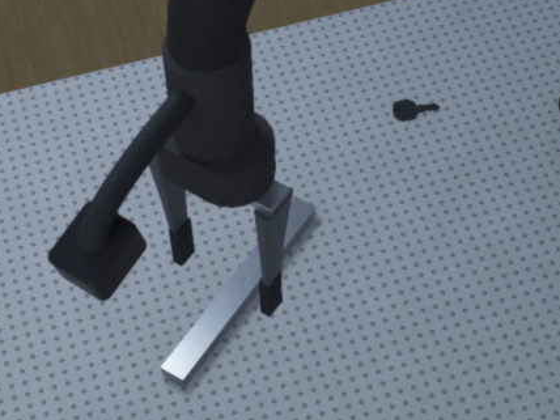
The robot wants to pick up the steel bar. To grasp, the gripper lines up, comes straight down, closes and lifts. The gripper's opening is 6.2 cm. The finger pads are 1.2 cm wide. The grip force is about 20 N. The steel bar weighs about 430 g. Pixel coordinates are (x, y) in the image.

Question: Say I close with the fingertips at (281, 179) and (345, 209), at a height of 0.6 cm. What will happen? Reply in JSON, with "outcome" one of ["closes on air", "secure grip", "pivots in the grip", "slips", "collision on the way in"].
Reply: {"outcome": "closes on air"}
